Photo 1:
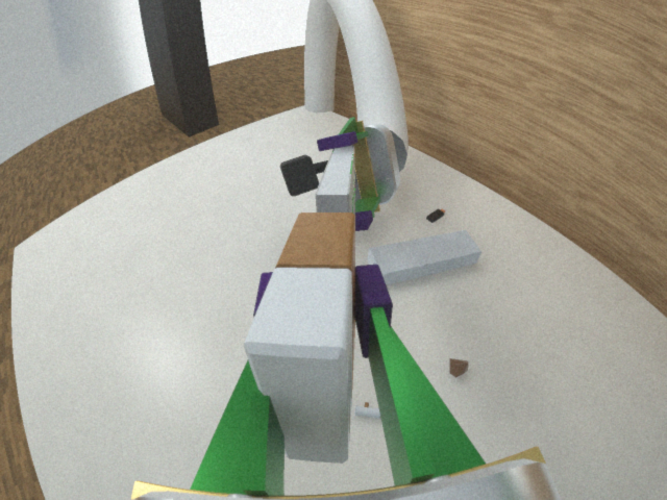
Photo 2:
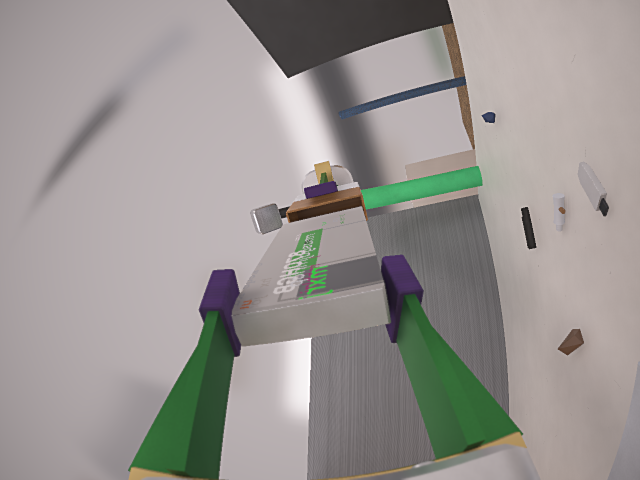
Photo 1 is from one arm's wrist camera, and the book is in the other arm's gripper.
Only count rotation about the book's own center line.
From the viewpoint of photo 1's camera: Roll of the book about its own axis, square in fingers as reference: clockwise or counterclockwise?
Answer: Clockwise

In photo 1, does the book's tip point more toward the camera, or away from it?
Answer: Toward
